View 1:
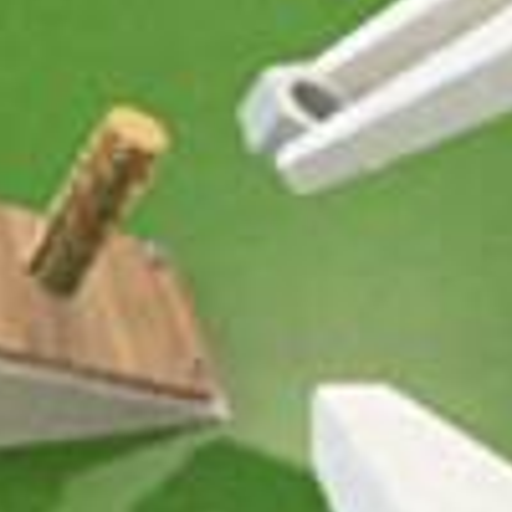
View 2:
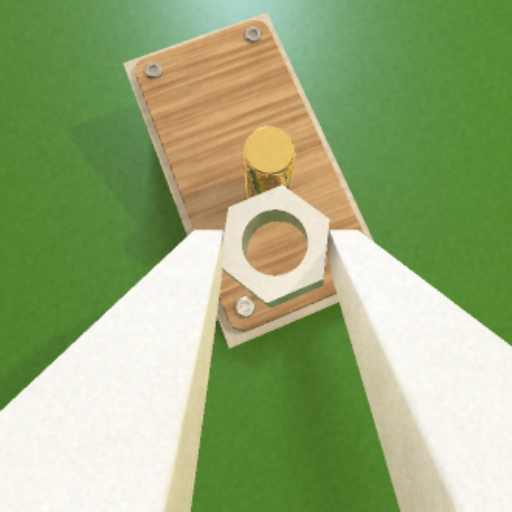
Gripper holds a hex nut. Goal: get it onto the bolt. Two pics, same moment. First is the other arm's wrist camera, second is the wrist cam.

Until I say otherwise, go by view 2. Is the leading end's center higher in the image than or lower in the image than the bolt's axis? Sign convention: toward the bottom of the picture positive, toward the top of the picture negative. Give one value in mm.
+25

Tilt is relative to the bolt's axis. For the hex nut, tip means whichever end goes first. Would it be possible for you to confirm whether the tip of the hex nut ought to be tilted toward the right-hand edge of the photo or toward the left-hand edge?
It ought to be tilted toward the left-hand edge.

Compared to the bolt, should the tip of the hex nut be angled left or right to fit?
Left.
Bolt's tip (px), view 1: (138, 128)
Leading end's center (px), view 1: (290, 147)
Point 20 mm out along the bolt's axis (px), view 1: (193, 36)
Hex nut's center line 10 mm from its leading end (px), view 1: (319, 104)
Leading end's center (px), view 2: (277, 251)
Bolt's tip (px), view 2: (269, 149)
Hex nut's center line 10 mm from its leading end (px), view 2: (274, 242)
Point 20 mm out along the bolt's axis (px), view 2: (271, 117)
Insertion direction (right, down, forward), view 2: [-0.01, 0.35, 0.94]
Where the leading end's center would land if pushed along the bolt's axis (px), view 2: (276, 259)
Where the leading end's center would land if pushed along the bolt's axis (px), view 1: (263, 188)
